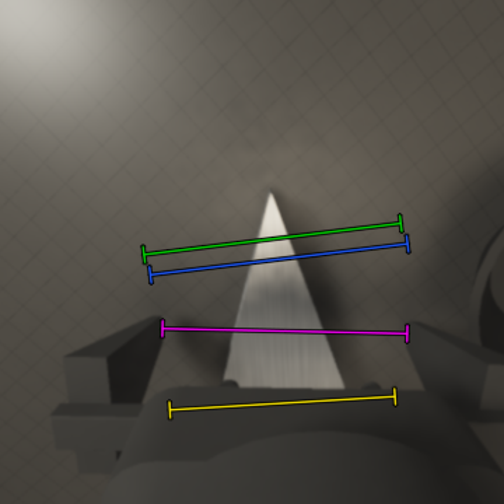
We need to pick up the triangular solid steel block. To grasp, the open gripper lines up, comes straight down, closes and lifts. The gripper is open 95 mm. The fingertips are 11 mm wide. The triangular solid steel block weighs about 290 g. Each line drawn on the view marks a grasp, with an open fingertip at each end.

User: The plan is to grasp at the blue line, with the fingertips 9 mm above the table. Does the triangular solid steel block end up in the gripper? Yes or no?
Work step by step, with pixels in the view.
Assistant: Open fingertips: [150, 274] and [407, 243]
Way in: clear.
The fingers overlap it by 10 mm from their tips.
Width at the pads: 20 mm
Once gripped, the pads press on it about 20° from head-on.
Weight: about 290 g
Center of mass: [278, 327], 26 mm horizontally from the middle of where it's gripped
The pads can hold that.
Answer: Yes
